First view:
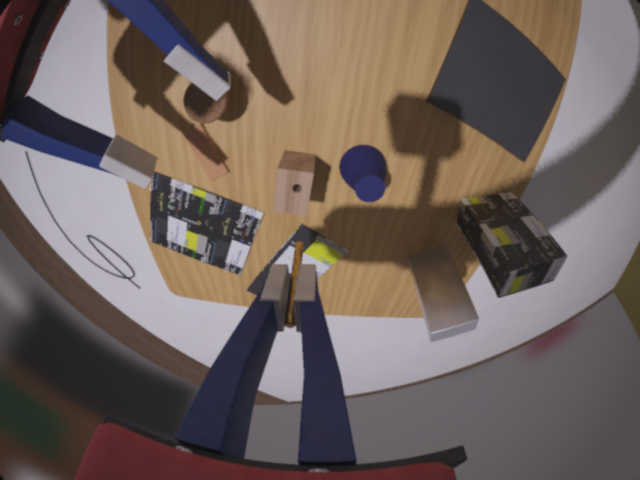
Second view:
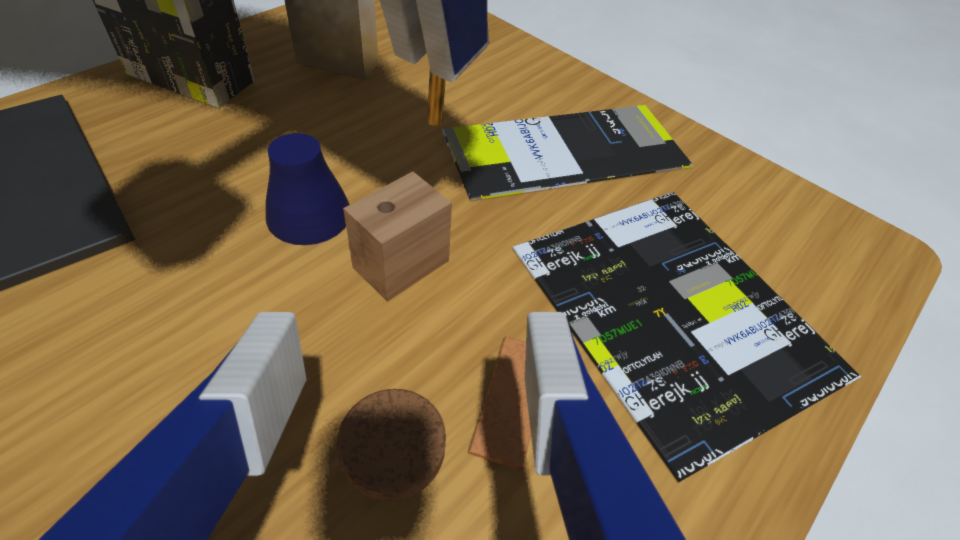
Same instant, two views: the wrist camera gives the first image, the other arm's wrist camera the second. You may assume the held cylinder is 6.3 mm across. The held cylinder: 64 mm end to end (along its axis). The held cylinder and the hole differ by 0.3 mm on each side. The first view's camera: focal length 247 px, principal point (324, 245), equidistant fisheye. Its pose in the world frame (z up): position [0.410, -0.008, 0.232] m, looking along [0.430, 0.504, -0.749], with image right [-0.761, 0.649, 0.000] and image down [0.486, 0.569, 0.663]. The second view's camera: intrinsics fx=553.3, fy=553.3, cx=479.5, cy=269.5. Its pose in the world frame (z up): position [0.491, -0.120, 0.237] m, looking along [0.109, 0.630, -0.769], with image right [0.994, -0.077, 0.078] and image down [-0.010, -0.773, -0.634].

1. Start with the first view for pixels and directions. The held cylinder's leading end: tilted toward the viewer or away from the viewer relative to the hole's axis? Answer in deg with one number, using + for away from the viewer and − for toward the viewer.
-2.7
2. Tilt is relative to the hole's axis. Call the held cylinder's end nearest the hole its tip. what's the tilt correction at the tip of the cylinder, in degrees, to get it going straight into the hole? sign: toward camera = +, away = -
-2.7°
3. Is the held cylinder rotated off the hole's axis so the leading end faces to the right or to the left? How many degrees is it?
0.8° right
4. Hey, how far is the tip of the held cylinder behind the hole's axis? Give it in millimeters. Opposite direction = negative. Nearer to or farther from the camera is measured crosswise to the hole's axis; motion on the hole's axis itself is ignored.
31.4
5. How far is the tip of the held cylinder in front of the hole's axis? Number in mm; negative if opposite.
-31.4
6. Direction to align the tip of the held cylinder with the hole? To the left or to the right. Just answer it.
left
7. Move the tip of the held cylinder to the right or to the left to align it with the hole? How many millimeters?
7.4 mm left
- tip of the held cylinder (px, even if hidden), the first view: (299, 244)
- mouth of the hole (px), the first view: (297, 188)
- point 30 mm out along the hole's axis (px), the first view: (292, 212)
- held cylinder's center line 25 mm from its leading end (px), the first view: (296, 271)
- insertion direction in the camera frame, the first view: [0.00, -0.66, 0.75]
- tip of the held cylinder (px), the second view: (434, 122)
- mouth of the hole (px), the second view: (386, 206)
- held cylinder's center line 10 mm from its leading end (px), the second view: (436, 100)
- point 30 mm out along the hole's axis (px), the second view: (381, 145)
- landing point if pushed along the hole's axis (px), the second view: (433, 165)
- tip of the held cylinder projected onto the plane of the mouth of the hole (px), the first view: (301, 225)
